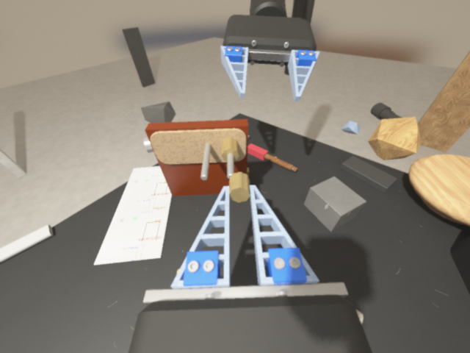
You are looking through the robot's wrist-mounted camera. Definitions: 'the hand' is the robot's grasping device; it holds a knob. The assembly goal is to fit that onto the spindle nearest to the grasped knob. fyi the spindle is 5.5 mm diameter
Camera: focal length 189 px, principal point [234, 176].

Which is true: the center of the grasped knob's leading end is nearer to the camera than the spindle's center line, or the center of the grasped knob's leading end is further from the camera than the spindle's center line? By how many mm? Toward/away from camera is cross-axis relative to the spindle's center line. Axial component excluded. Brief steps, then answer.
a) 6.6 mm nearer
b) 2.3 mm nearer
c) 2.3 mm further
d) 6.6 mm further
Leading end at [239, 179], spindle at [230, 177]
Gap along the axis ≈ 0.8 mm
Pushed straight on, it lands at [239, 178]
Its miss has a component of 2.0 px further from the camera
Scale that way ≈ 0.87 px/mm
Offset = 2.0 / 0.87 = 2.3 mm
Answer: c

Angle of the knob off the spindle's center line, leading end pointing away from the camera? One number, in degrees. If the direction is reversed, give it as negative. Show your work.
Leading end at [239, 179]
10 mm back along its center line: [239, 188]
If it were straight, that would be at [240, 188]
The difference has a component of 0.6 px nearer to the camera
At about 0.86 px/mm, that's 0.6 / 0.86 = 0.7 mm
Its rear end leans asin(0.7 / 10) = 4° that way, so its leading end points further from the camera
Answer: 4
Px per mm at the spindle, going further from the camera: 0.9
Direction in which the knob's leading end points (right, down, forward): [0.01, -0.65, 0.76]
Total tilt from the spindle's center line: 5 degrees
